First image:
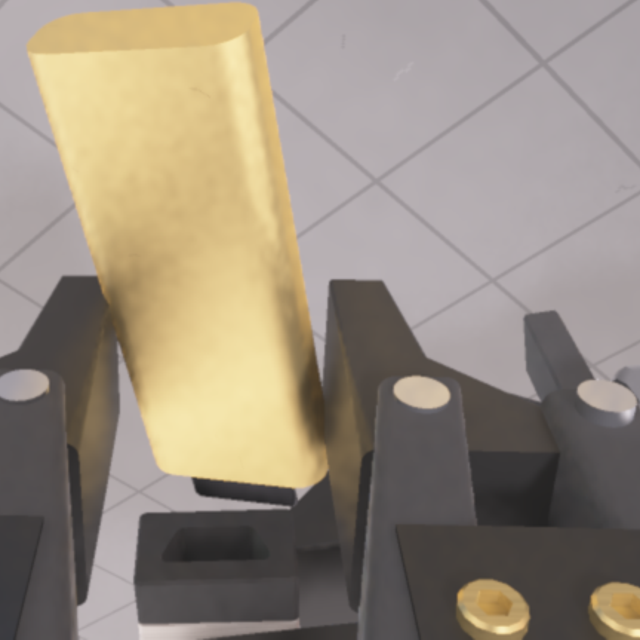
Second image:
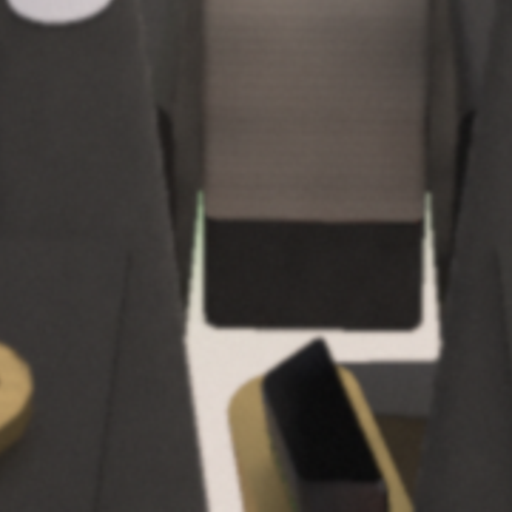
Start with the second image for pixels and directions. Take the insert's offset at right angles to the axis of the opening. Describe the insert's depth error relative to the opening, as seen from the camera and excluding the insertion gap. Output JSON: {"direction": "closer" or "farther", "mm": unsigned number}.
{"direction": "closer", "mm": 4.6}
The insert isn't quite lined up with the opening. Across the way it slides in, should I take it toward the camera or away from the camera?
away
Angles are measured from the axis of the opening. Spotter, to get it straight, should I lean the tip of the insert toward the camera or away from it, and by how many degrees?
Away from the camera, 8°
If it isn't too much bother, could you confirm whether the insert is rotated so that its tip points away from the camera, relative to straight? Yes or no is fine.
No
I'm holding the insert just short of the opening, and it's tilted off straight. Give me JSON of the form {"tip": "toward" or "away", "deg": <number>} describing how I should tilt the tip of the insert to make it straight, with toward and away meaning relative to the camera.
{"tip": "away", "deg": 8}
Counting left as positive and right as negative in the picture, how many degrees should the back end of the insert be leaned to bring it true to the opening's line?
7°
